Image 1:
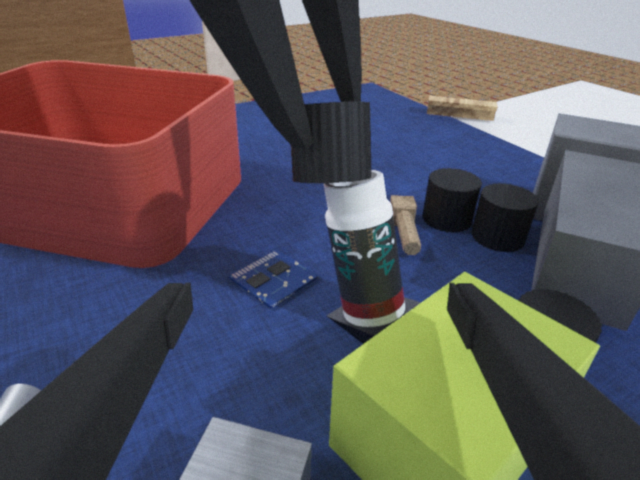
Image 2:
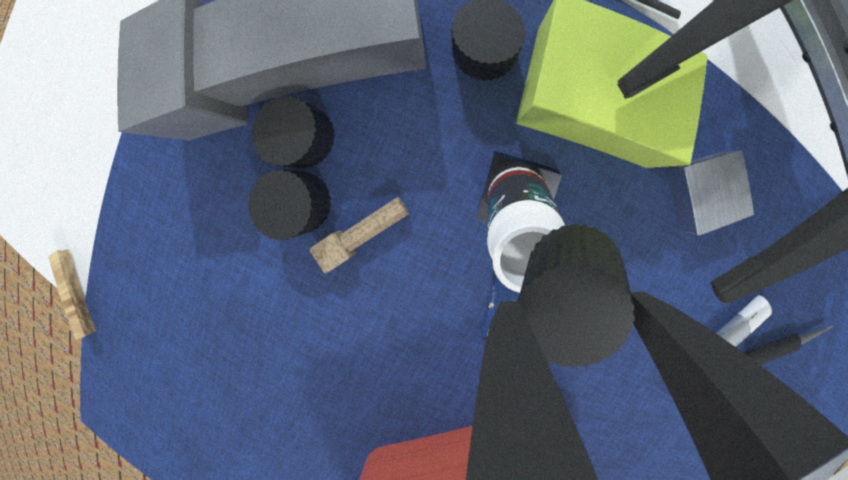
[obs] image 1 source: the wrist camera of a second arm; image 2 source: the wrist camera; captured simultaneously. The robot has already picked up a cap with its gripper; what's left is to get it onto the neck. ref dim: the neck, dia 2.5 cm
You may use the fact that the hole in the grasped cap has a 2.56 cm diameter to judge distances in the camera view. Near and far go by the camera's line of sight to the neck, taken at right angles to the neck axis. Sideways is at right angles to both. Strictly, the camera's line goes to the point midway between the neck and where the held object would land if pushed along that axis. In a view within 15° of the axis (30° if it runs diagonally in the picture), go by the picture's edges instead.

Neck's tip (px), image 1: (352, 178)
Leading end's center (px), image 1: (332, 178)
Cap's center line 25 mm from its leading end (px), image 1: (329, 113)
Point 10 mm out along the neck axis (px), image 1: (349, 154)
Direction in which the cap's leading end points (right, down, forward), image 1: [0.05, 0.97, 0.23]
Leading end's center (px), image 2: (575, 270)
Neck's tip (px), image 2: (531, 261)
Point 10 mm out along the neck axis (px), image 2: (534, 276)
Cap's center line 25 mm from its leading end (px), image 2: (574, 313)
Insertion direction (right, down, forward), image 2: [0.15, -0.44, 0.89]
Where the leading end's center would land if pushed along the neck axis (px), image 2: (573, 264)
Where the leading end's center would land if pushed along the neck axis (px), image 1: (333, 188)
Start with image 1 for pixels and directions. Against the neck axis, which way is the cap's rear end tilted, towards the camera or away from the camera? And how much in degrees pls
Away, 8°
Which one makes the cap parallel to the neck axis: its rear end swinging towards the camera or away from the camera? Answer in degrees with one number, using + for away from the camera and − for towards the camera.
-8
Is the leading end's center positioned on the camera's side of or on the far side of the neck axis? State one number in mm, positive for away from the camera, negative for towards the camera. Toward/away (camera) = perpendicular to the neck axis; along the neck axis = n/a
-11.1
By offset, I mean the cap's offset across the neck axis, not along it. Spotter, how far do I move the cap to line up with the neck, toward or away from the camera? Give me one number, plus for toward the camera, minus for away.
-11.1 mm
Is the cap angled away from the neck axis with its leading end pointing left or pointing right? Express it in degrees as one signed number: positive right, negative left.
-8
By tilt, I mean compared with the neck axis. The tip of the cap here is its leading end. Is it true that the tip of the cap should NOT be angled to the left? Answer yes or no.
yes
